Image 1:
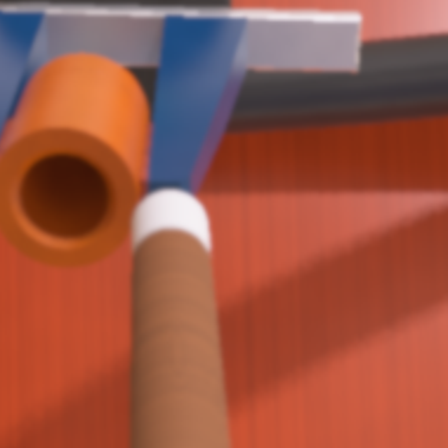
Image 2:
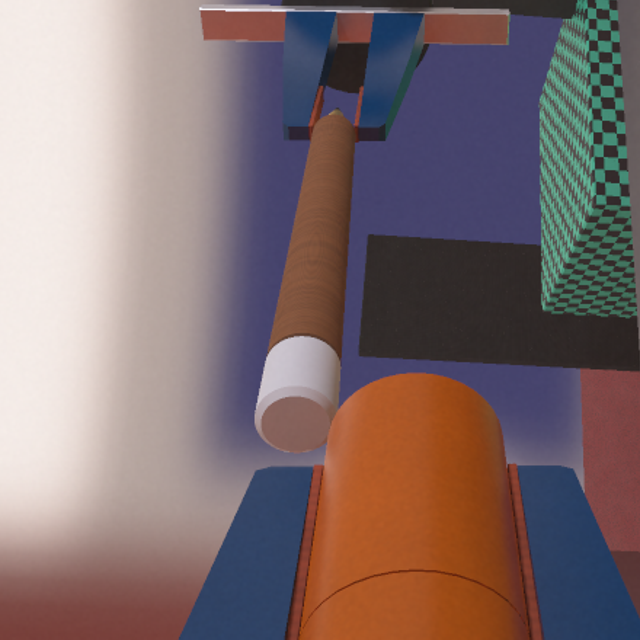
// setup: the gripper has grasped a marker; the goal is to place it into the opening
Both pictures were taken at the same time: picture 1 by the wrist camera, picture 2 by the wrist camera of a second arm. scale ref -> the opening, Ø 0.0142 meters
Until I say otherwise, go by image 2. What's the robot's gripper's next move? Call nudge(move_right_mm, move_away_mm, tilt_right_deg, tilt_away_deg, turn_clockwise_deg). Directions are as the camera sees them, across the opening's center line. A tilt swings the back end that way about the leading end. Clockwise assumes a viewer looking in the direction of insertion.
nudge(16.5, -3.1, 2, -1, 0)
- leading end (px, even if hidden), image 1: [169, 223]
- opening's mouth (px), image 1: [63, 199]
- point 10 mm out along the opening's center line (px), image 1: [57, 223]
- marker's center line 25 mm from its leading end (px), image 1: [172, 294]
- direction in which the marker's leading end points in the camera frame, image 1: [-0.07, -0.52, 0.85]
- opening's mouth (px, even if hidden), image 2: [415, 445]
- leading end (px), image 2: [295, 424]
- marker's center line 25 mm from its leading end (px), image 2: [308, 330]
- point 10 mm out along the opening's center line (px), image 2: [416, 399]
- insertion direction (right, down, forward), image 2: [0.03, 0.45, -0.89]
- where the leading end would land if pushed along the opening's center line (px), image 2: [289, 453]
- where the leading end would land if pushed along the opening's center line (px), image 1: [170, 209]
